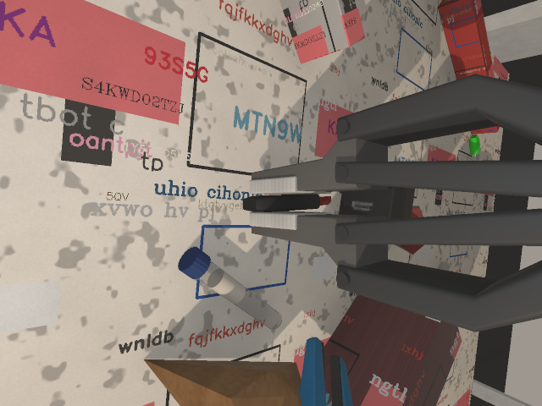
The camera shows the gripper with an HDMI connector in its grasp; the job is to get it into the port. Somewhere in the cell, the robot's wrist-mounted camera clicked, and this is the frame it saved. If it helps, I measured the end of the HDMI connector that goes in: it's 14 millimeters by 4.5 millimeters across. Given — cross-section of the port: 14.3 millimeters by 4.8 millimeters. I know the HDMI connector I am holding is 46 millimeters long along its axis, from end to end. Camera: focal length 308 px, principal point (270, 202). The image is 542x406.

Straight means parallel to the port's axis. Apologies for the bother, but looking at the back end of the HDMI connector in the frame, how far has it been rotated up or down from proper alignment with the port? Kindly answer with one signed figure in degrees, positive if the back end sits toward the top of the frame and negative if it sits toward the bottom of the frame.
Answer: -10°
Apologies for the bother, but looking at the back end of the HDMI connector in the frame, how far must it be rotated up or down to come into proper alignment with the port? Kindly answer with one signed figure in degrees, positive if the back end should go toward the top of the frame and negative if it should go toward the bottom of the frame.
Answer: +10°
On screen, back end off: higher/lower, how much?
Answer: Lower, 10°
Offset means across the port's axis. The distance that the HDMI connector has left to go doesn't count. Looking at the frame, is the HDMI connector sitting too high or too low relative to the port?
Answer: Too low
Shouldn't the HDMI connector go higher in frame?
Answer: Yes
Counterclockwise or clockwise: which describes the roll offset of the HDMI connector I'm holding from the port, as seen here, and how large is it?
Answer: Counterclockwise, 5°.
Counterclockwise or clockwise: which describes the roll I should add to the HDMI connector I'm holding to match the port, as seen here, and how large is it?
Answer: Clockwise, 5°.
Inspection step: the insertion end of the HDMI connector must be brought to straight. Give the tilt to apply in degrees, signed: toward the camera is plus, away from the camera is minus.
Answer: -3°
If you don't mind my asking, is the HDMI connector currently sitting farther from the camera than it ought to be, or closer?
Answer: closer
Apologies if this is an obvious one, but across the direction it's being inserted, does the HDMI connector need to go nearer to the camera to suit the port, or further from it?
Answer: further
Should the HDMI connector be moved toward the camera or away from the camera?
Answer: away from the camera
